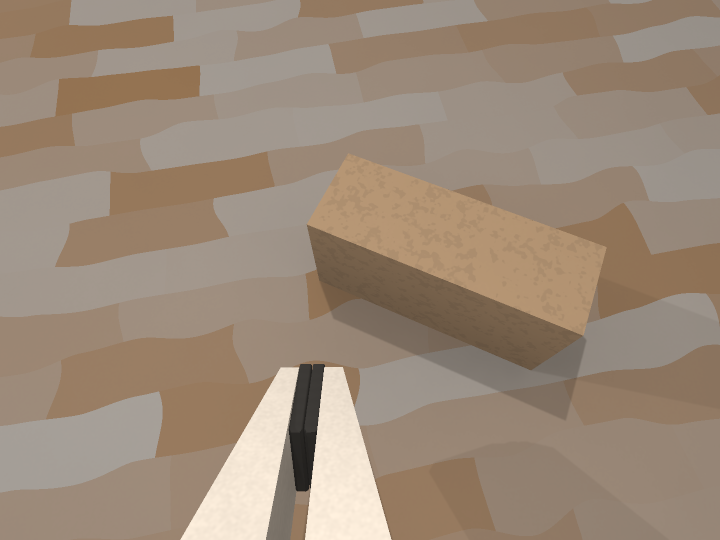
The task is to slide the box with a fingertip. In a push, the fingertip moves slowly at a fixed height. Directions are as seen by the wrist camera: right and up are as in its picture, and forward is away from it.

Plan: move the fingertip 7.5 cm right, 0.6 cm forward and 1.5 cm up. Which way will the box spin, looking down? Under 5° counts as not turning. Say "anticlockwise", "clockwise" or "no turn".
anticlockwise
